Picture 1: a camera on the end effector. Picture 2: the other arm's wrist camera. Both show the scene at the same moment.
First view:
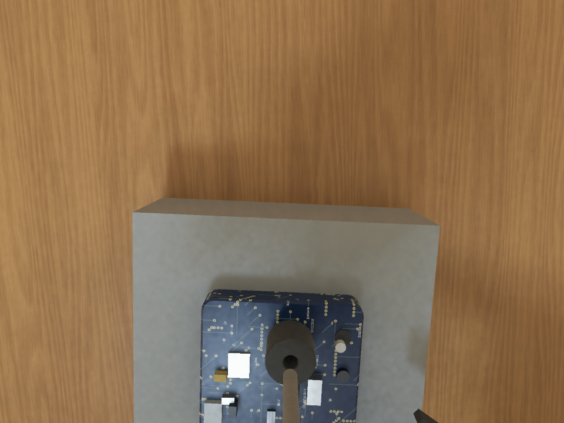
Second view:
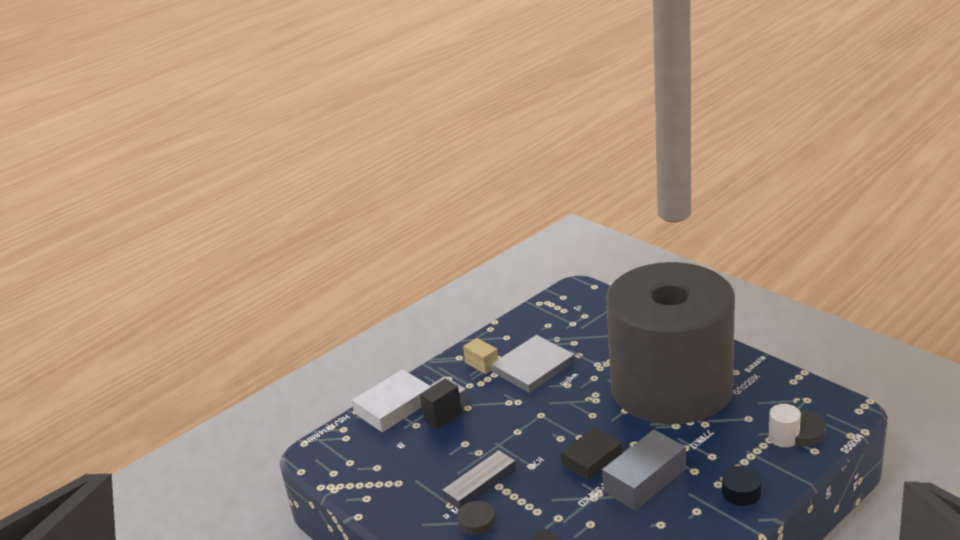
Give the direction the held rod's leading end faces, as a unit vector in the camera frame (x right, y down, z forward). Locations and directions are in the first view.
[0.00, -0.16, 0.99]
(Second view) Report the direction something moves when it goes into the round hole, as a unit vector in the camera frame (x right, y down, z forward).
[0.10, 0.85, 0.51]
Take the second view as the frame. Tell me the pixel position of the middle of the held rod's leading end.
(674, 216)
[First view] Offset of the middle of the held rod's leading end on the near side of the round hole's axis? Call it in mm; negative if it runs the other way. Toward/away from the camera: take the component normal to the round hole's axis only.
1.8
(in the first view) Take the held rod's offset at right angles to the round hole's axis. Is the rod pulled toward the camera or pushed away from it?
pulled
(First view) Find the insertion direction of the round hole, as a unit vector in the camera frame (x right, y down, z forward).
[0.00, -0.16, 0.99]
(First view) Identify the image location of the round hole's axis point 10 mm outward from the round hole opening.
(291, 376)
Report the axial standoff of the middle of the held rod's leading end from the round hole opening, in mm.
11.8
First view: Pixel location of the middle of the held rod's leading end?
(290, 374)
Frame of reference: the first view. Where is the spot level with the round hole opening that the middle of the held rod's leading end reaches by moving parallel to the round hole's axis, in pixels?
(289, 357)
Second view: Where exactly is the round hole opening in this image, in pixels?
(669, 293)
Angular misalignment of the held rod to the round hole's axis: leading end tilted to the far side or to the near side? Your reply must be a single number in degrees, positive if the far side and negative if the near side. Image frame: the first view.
0
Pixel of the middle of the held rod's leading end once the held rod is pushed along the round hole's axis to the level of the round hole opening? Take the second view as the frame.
(675, 287)
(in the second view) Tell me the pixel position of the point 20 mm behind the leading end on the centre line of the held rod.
(672, 81)
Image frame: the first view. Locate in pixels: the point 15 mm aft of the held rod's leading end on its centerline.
(290, 399)
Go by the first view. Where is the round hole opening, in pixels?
(290, 362)
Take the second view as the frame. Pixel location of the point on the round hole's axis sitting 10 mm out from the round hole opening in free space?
(668, 233)
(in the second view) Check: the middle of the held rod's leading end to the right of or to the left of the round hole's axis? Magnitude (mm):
0.8 mm right
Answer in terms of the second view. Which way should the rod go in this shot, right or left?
It should go left.
